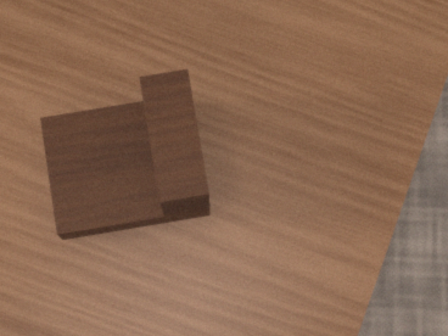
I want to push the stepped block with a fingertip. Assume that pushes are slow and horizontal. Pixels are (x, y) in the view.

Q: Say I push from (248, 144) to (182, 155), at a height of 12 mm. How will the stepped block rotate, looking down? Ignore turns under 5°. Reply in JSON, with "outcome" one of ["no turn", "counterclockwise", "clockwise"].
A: {"outcome": "no turn"}
